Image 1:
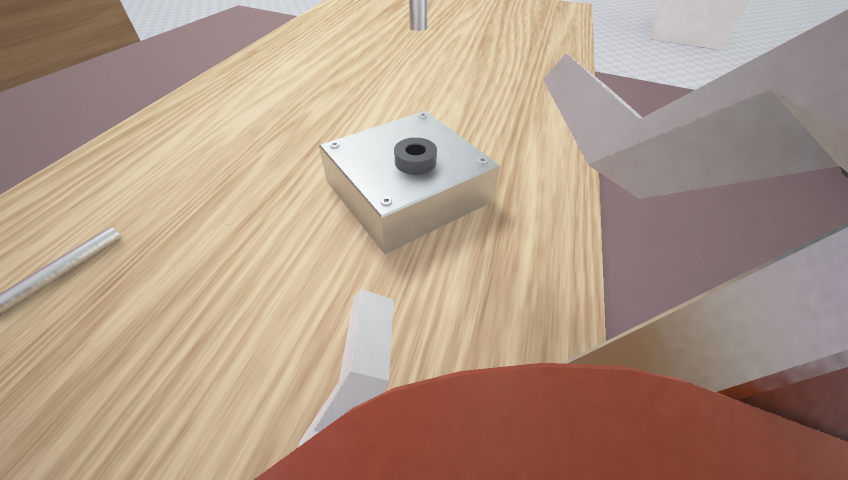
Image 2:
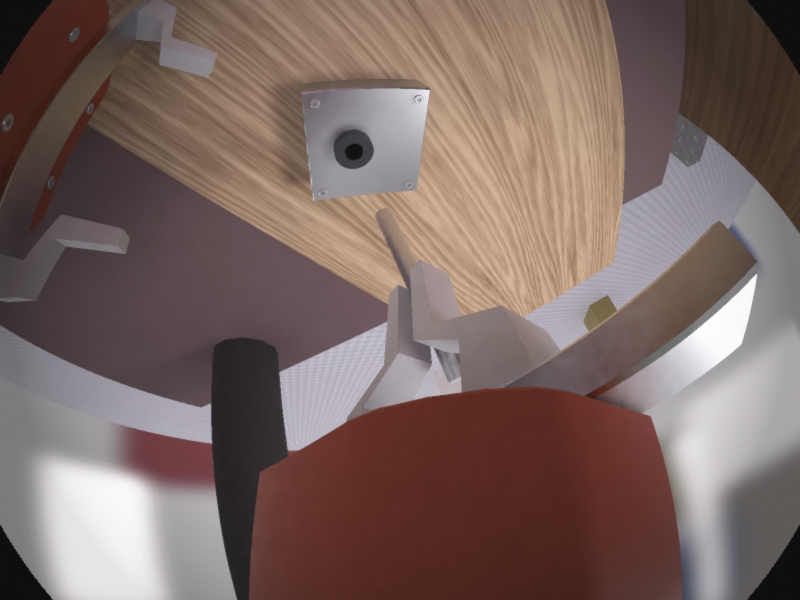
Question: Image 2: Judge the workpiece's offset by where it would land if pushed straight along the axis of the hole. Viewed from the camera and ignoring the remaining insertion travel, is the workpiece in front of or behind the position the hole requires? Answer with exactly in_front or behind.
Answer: behind
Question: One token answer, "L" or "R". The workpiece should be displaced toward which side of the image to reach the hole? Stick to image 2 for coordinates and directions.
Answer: L
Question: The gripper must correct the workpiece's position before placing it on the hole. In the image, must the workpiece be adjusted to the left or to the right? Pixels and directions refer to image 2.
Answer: To the left
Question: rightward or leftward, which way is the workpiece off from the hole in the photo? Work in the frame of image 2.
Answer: rightward
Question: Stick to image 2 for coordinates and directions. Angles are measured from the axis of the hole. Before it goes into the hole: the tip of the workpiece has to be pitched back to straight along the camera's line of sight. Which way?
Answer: Away from the lens
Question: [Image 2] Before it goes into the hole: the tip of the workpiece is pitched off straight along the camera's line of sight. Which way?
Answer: Toward the lens
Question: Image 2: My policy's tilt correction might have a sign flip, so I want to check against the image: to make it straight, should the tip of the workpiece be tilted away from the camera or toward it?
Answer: The tip should be tilted away from the camera.
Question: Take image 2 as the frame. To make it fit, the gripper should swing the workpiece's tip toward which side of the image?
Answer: Right
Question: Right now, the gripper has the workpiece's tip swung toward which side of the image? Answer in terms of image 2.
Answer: Left
